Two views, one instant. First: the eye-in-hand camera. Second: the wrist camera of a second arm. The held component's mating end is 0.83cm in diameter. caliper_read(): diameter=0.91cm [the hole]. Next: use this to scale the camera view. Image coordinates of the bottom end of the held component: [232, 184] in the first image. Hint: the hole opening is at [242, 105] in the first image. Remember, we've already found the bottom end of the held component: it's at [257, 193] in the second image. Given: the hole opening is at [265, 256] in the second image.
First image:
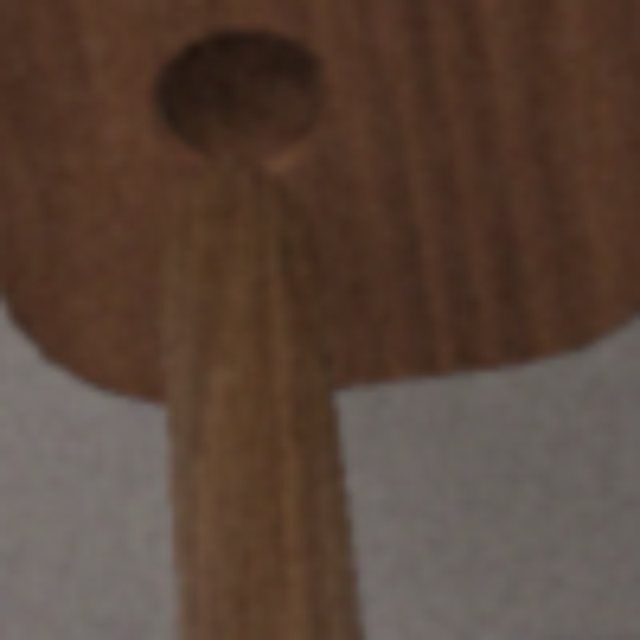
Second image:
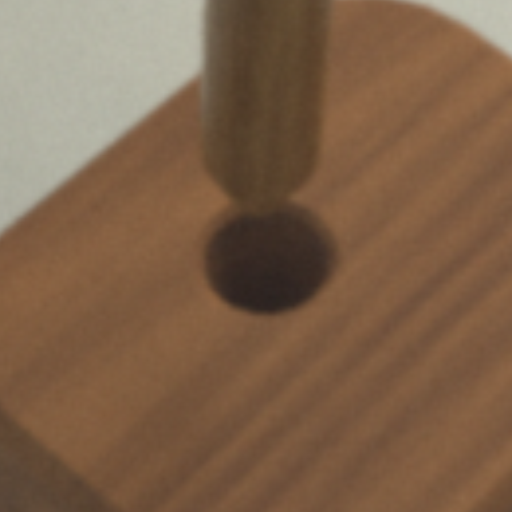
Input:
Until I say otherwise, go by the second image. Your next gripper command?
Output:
Swing the held component's back end 3° to the left, pivoting on its tip. Move the held component 0.5 mm to the right and 0.5 mm toward the viewer. Then slide it straight in.
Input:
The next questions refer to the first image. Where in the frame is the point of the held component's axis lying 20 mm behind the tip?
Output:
[252, 423]
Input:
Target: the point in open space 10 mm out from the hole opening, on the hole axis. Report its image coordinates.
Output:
[248, 217]
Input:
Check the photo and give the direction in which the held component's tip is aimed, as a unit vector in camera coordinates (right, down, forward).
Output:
[-0.05, -0.44, 0.90]
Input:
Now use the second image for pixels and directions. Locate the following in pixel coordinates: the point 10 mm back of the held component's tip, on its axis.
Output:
[263, 102]
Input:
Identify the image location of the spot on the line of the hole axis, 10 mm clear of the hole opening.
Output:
[264, 172]
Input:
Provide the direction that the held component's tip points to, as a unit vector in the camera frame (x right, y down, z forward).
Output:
[-0.09, 0.66, 0.74]
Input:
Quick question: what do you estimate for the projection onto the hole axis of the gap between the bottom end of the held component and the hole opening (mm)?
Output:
6.9 mm
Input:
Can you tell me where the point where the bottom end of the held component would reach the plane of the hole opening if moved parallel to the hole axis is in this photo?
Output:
[258, 250]
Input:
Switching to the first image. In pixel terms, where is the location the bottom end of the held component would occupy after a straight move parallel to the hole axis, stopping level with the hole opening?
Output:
[229, 106]
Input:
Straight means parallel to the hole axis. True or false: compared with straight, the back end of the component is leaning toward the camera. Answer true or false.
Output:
true
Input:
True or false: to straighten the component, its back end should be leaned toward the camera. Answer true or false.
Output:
false
